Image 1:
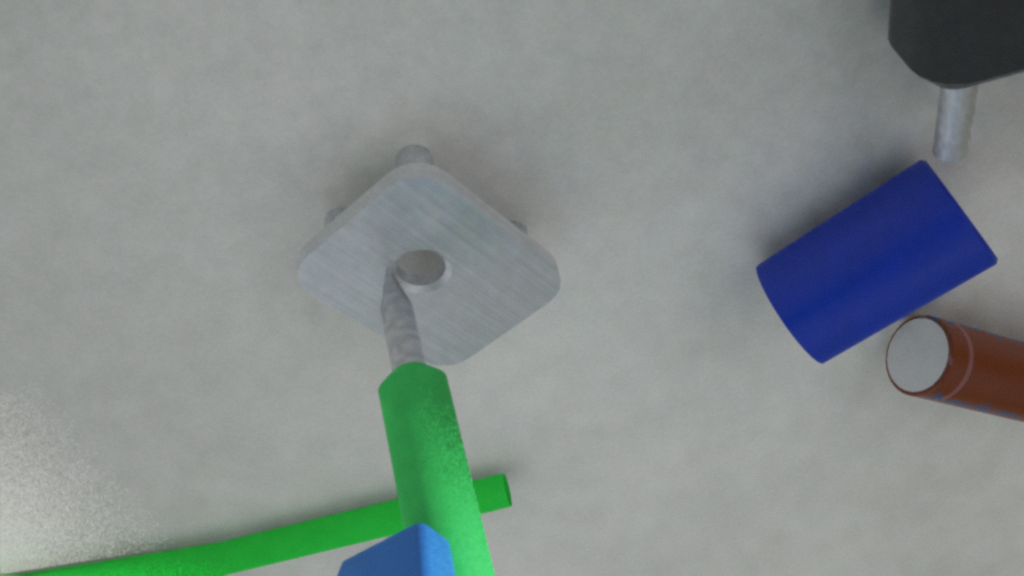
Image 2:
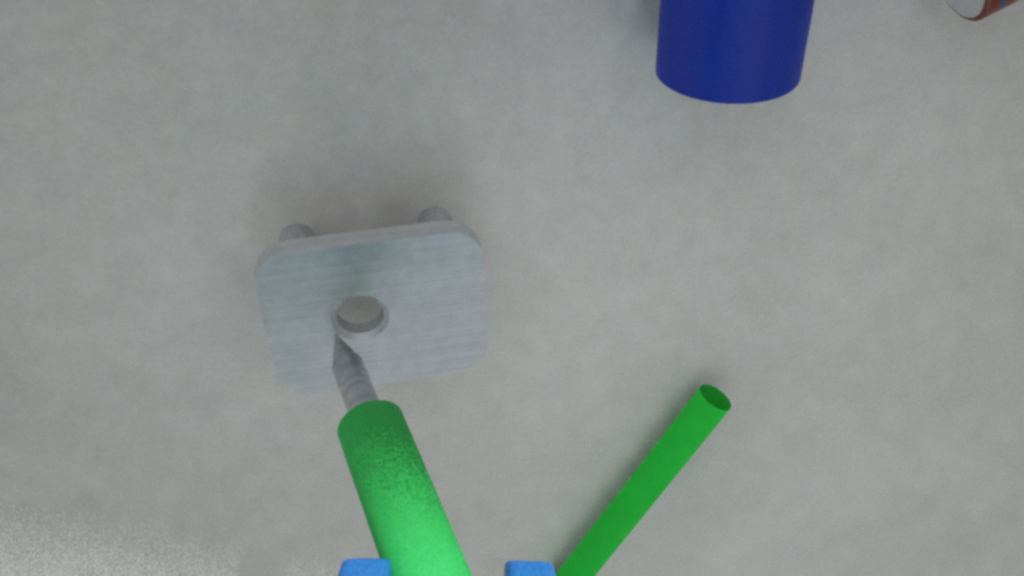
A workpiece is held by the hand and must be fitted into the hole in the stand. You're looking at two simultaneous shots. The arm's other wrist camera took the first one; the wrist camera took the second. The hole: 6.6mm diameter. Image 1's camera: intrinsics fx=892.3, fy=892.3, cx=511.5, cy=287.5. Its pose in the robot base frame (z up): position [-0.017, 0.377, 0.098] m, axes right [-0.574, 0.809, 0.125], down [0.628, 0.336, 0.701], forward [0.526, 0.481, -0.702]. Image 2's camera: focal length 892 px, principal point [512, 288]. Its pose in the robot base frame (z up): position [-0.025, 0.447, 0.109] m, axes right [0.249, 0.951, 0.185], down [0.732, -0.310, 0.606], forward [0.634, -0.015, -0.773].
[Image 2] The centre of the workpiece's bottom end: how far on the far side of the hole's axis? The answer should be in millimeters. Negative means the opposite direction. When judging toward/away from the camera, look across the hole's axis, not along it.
2.9
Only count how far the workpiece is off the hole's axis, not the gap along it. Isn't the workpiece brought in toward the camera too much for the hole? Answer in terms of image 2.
No
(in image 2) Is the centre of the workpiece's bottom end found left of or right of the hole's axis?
Left
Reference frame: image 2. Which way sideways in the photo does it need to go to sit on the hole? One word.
right
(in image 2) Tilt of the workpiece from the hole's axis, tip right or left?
Left
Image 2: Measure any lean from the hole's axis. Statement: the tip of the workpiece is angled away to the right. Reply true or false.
false
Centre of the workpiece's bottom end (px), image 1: [388, 270]
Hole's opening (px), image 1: [421, 271]
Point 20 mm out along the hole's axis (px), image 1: [430, 388]
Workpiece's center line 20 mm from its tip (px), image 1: [416, 399]
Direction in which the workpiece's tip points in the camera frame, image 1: [-0.25, -0.79, 0.56]
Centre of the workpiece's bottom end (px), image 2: [336, 336]
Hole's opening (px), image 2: [360, 318]
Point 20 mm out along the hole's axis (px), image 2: [369, 422]
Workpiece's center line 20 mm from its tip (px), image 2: [374, 436]
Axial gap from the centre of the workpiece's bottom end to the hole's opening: 0.2 mm
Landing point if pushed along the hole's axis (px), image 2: [336, 335]
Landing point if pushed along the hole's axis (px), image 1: [388, 269]
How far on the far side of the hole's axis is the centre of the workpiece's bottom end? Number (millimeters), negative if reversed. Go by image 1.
-0.8
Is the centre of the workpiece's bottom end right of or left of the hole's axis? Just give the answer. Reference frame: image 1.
Left
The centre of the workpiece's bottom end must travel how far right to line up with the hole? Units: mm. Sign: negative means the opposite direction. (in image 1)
4.4
